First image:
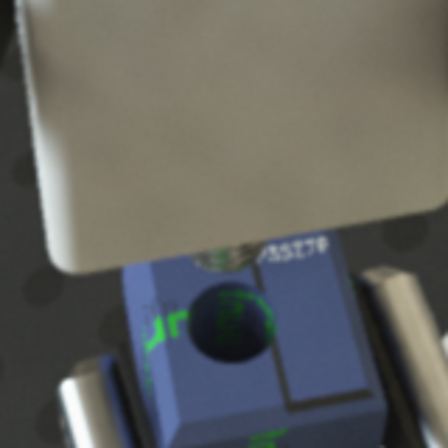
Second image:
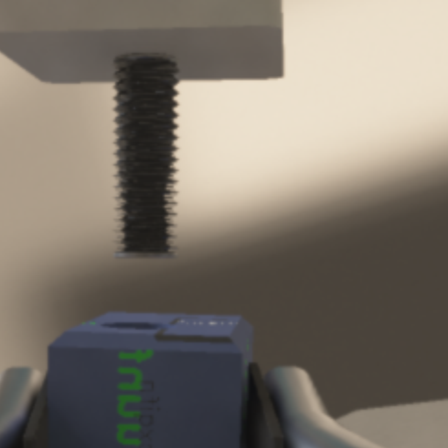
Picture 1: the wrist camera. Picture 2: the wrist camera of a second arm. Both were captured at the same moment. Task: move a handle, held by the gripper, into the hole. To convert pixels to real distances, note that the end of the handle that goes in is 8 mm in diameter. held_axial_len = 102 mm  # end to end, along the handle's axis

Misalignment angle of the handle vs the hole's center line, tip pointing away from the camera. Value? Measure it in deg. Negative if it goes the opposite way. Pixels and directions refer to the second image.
-1
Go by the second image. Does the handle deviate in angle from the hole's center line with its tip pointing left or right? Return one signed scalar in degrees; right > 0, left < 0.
1
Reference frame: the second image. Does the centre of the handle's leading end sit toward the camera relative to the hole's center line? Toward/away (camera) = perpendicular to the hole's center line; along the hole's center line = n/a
no
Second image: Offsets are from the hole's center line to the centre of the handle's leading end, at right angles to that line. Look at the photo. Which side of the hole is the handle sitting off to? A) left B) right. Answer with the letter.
B
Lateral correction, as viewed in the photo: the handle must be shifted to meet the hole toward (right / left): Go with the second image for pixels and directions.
Left
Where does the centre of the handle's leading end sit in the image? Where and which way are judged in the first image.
(225, 239)
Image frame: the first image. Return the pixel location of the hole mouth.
(231, 322)
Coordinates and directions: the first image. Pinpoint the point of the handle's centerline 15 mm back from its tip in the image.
(222, 141)
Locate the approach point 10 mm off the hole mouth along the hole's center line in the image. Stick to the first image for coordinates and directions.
(233, 265)
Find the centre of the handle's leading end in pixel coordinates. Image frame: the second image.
(145, 257)
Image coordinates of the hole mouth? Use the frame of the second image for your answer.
(138, 325)
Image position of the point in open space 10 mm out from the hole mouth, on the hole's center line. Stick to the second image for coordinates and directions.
(140, 239)
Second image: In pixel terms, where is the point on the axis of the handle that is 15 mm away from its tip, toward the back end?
(146, 129)
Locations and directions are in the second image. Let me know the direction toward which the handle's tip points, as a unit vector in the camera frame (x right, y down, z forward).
[0.00, 0.99, 0.10]
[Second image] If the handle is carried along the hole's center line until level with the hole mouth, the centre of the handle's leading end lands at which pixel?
(144, 322)
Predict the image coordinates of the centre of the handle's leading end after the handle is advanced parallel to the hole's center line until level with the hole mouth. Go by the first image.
(224, 283)
